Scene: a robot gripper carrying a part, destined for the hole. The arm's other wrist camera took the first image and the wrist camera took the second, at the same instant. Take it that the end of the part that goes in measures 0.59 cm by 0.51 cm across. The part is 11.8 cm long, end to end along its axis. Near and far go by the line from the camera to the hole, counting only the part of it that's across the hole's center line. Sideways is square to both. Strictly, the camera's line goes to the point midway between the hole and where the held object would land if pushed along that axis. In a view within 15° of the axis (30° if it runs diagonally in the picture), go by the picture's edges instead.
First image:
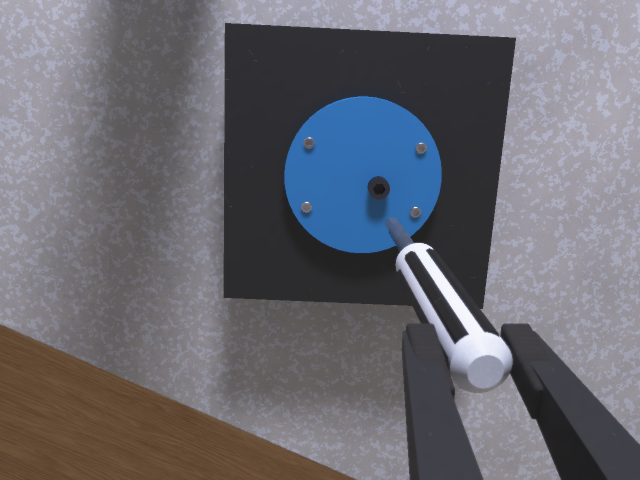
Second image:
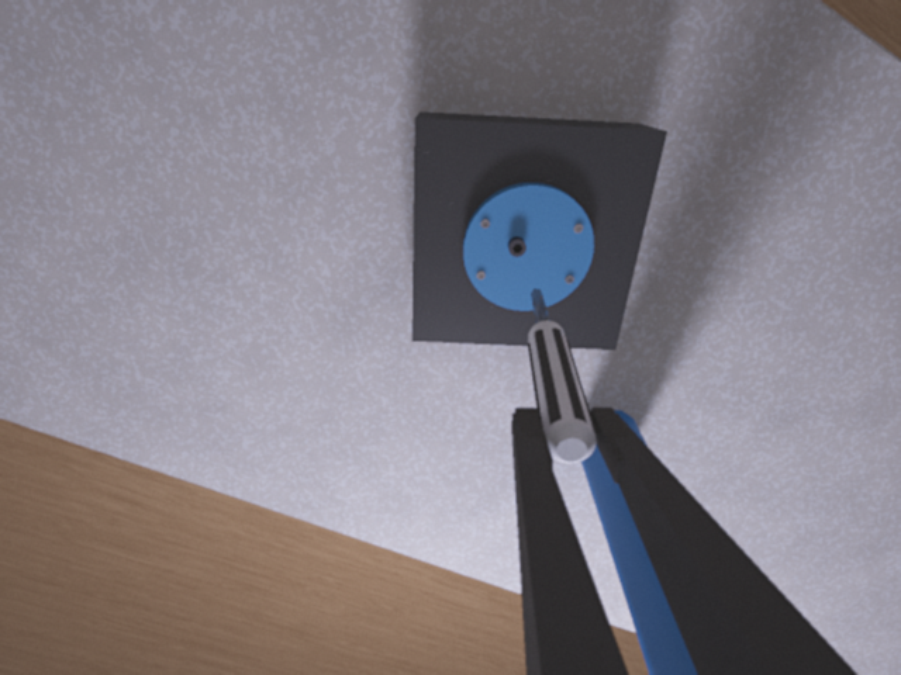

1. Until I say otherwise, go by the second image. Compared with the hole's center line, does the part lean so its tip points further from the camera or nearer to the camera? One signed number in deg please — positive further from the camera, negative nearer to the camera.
+3

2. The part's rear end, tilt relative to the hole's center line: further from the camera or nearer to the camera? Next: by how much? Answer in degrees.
3° nearer

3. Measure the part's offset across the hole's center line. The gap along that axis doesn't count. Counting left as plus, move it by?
1.2 mm

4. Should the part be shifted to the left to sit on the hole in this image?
Yes

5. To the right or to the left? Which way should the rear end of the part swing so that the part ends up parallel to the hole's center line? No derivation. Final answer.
right
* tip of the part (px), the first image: (391, 223)
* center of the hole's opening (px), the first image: (379, 189)
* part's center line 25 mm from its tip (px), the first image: (403, 242)
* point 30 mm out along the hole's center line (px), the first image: (385, 201)
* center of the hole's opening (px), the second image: (517, 248)
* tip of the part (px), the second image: (536, 293)
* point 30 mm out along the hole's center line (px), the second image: (523, 265)
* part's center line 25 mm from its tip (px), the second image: (541, 313)
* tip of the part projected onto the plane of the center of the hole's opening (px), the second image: (519, 248)
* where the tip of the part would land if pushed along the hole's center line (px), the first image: (376, 189)
